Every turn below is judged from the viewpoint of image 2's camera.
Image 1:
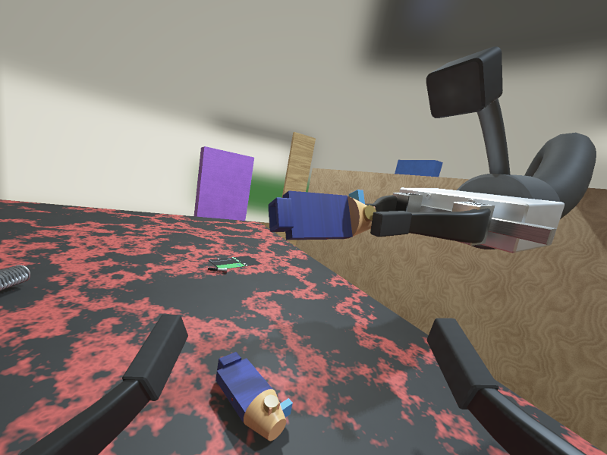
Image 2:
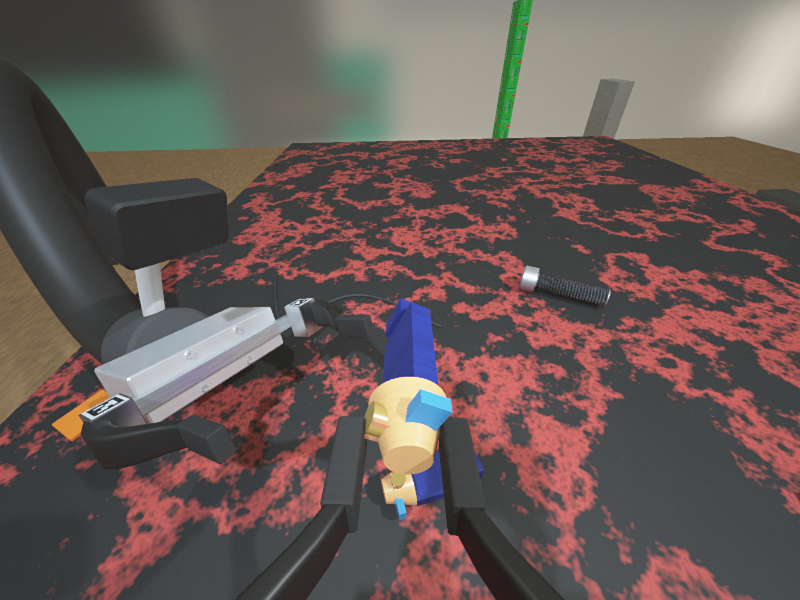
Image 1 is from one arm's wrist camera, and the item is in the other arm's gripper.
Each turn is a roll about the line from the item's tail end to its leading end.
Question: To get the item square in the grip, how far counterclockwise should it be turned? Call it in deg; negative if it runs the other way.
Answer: 26
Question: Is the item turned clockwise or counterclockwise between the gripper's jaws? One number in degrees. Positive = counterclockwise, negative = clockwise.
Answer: -26
